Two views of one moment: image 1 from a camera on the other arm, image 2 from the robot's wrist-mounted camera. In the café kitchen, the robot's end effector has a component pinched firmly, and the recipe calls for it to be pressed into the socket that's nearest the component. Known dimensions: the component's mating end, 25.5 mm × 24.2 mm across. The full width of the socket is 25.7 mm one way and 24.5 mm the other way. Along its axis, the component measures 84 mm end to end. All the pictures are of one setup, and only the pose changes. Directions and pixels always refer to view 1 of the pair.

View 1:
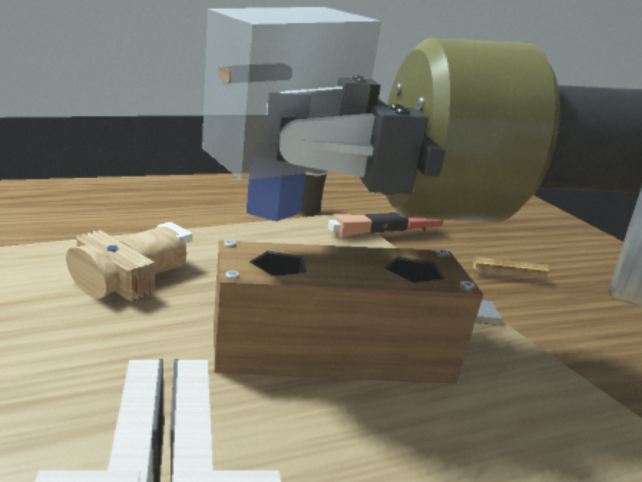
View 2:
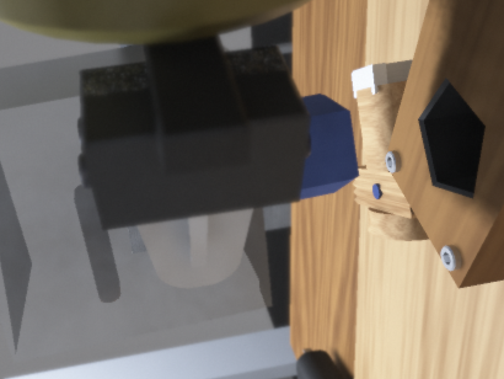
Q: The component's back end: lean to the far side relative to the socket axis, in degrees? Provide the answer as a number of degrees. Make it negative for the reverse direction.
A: -2.0
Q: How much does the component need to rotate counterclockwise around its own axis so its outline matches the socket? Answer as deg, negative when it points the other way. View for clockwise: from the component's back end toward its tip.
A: -22.4
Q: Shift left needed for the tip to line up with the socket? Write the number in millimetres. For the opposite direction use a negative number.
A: -6
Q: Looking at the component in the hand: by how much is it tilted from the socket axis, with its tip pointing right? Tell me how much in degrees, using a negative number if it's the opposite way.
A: +0.2
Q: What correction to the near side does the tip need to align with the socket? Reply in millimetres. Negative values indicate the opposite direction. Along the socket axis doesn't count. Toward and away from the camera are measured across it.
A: +10
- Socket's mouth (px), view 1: (279, 263)
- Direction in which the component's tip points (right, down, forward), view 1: [-0.03, 0.86, 0.52]

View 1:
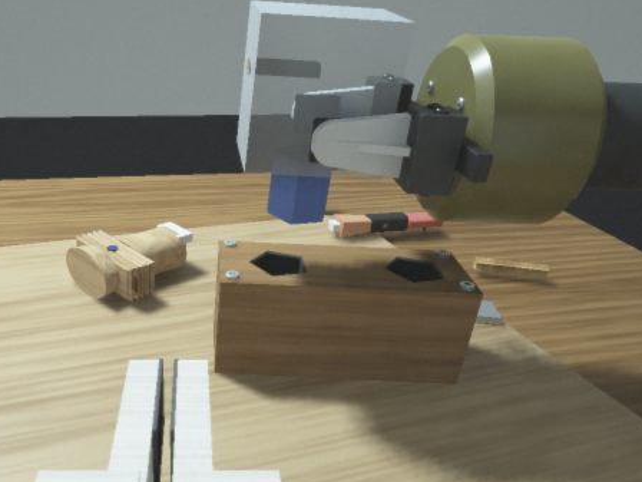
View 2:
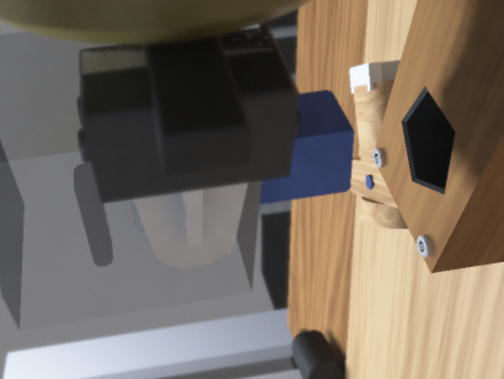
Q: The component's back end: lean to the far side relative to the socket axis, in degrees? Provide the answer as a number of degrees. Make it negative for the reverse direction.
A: -1.1
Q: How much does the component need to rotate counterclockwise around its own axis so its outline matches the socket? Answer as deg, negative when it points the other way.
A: -1.9
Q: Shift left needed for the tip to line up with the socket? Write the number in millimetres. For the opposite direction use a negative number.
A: +5
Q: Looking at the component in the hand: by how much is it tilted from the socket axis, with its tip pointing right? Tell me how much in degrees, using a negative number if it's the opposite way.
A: -1.4
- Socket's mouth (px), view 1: (279, 263)
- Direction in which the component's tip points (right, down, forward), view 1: [-0.06, 0.86, 0.51]

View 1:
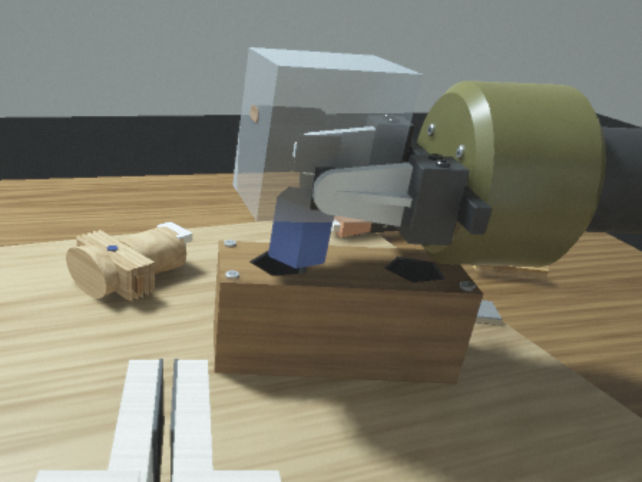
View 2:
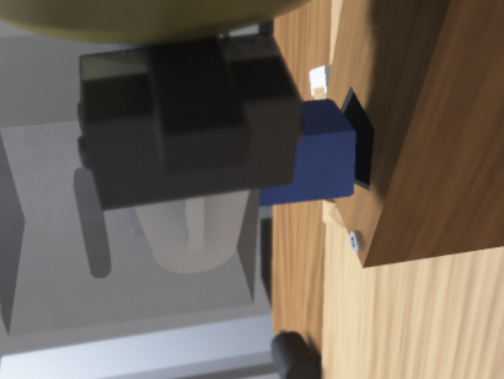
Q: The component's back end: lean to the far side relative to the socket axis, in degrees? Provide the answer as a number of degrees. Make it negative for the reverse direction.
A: +0.7
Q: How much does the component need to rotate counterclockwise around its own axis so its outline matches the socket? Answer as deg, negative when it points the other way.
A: -10.8
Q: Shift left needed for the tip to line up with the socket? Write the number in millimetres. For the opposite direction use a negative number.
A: +7
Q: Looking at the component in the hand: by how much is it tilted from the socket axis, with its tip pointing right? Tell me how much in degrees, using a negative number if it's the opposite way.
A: -2.4
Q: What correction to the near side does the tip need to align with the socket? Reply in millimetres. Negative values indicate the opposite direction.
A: -7
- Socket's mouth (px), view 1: (279, 263)
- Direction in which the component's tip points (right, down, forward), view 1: [-0.08, 0.87, 0.48]

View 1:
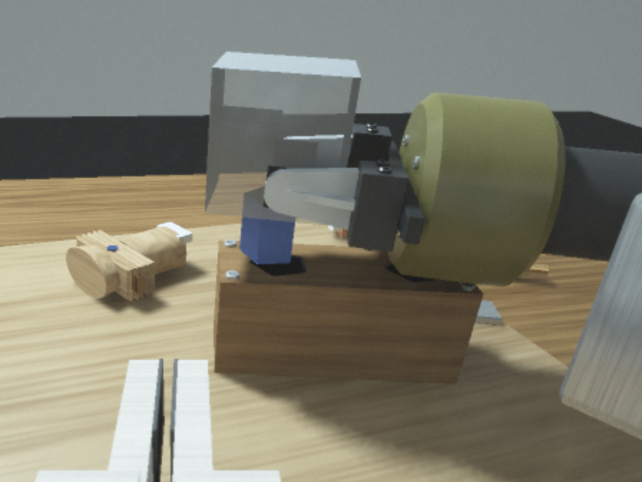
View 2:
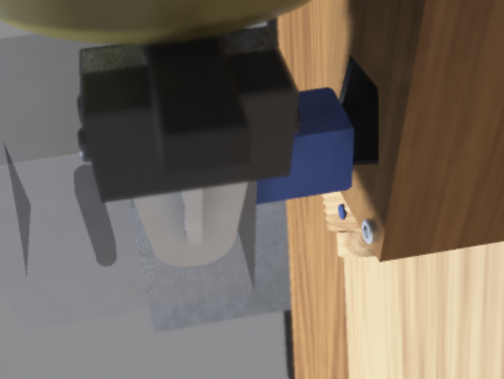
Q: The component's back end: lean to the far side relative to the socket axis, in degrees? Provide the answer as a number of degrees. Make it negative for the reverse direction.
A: 0.0
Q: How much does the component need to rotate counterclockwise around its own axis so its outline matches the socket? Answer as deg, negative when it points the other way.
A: +8.7
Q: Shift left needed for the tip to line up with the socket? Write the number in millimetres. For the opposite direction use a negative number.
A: -6
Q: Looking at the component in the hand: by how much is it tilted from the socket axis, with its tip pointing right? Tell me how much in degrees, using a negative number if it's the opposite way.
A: 0.0
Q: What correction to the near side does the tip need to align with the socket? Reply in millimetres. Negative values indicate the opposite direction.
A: -1
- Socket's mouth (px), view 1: (279, 263)
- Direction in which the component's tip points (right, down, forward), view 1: [-0.04, 0.87, 0.49]

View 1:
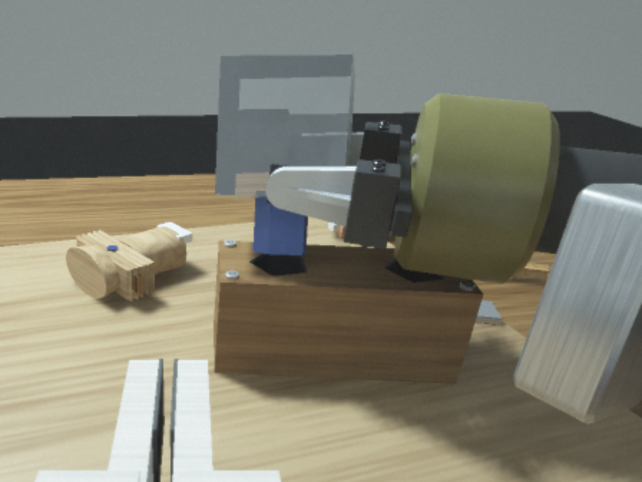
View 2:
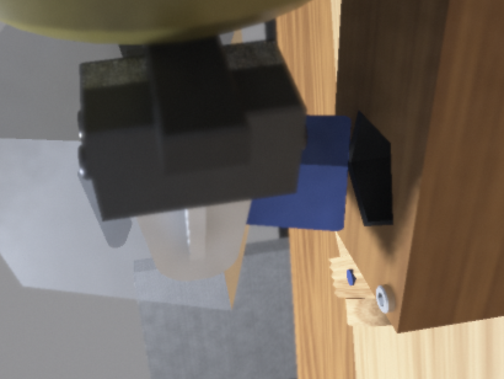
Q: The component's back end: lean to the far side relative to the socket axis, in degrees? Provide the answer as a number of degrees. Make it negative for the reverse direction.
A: +22.2
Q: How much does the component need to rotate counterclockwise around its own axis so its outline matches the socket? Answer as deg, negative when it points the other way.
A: +15.2
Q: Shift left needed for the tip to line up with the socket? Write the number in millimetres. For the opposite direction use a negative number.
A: 0
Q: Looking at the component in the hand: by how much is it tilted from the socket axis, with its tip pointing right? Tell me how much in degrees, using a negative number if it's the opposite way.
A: +3.6
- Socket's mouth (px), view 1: (279, 263)
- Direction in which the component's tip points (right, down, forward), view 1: [-0.04, 0.99, 0.12]
